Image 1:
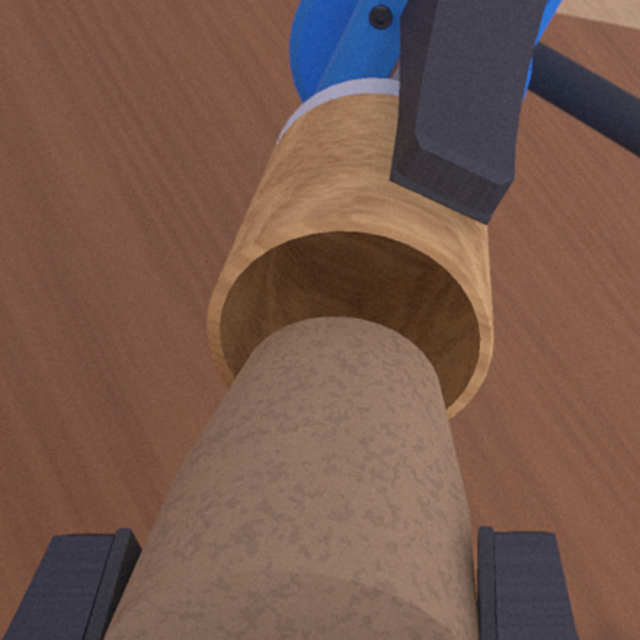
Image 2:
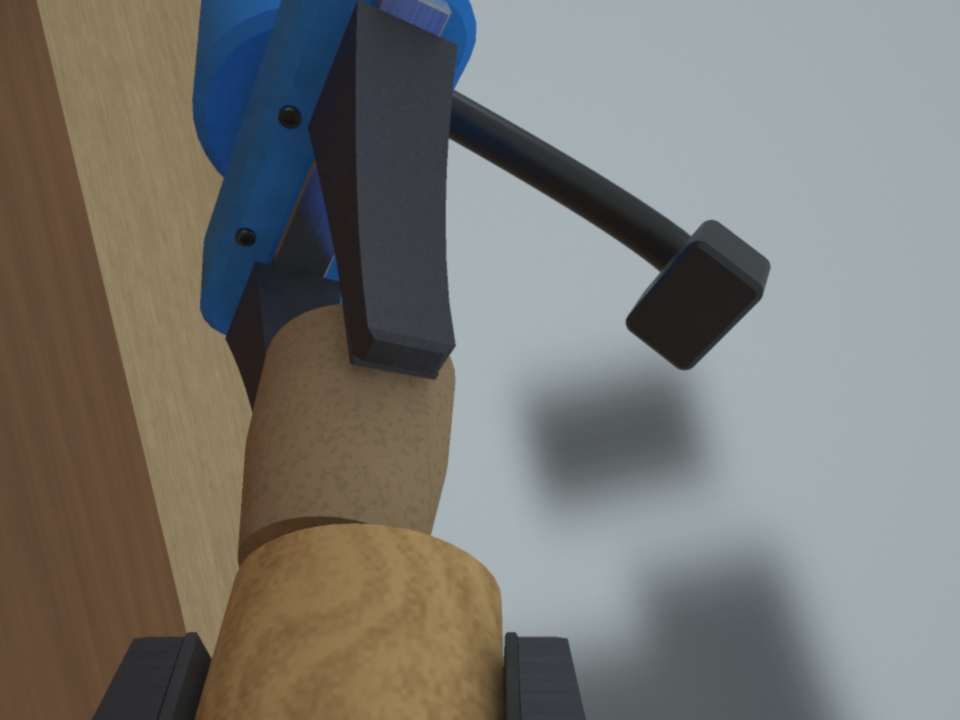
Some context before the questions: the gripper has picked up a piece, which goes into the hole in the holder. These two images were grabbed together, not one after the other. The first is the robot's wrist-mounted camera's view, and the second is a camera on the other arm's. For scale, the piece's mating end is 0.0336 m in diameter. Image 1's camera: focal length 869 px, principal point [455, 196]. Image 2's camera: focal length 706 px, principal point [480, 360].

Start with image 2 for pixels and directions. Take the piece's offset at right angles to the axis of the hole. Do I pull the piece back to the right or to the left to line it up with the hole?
right
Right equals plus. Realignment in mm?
6 mm
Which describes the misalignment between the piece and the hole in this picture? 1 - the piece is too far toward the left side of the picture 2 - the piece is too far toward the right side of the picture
1
